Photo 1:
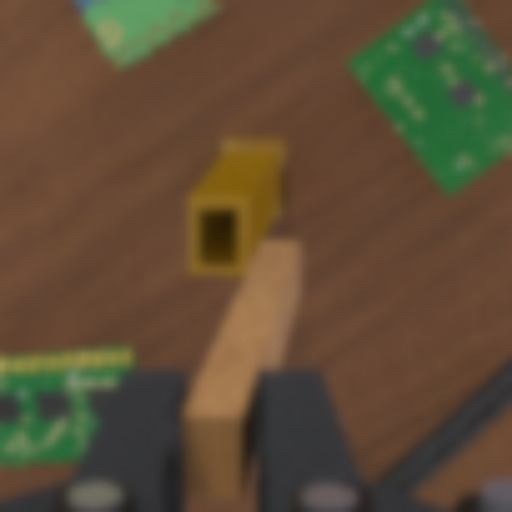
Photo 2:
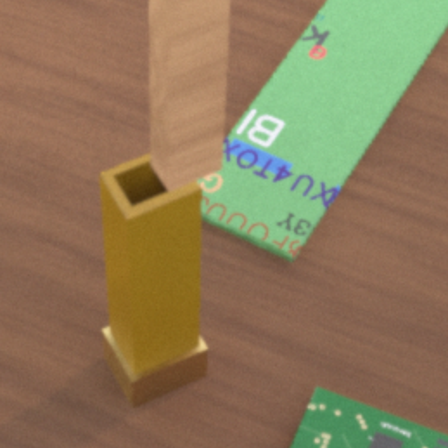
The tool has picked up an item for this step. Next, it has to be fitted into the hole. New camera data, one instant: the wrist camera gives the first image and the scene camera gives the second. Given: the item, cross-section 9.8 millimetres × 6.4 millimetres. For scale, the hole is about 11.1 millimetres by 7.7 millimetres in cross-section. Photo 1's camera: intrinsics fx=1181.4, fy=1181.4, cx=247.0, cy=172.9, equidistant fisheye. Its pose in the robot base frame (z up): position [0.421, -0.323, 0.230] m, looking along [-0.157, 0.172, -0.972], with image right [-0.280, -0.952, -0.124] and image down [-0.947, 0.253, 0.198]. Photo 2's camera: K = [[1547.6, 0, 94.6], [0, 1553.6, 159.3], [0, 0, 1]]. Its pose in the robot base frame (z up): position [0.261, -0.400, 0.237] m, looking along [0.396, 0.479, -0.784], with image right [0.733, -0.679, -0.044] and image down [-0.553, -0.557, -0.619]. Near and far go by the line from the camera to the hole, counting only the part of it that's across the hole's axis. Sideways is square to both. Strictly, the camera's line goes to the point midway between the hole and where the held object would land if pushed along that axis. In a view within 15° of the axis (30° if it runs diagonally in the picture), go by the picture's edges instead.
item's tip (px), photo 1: (280, 268)
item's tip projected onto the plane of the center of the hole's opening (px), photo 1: (290, 240)

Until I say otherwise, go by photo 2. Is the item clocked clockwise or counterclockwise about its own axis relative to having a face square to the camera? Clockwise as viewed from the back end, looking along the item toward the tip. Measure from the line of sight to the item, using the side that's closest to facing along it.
counterclockwise
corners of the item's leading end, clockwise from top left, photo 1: (261, 239), (299, 240), (298, 296), (261, 295)

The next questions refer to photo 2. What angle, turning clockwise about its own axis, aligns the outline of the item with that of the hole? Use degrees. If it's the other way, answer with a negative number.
+1
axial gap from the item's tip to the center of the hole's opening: 19.1 mm
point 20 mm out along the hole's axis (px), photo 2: (148, 107)
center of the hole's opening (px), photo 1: (217, 237)
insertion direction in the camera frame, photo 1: [0.12, -0.20, 0.97]
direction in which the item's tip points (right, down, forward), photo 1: [0.12, -0.19, 0.97]

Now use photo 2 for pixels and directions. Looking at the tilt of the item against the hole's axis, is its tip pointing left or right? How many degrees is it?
left, 1 degree
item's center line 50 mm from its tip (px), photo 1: (244, 369)
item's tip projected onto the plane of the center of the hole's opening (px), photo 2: (186, 234)
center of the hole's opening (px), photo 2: (150, 179)

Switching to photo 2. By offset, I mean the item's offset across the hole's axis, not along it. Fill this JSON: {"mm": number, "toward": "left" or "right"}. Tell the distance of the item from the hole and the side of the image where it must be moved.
{"mm": 6.2, "toward": "left"}
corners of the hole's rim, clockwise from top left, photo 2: (112, 175), (168, 153), (187, 183), (131, 206)
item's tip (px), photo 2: (186, 167)

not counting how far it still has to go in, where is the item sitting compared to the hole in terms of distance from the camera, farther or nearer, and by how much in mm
nearer, 12.2 mm

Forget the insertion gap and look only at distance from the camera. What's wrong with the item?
Too close to the camera.
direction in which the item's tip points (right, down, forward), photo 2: [0.03, 0.62, 0.78]
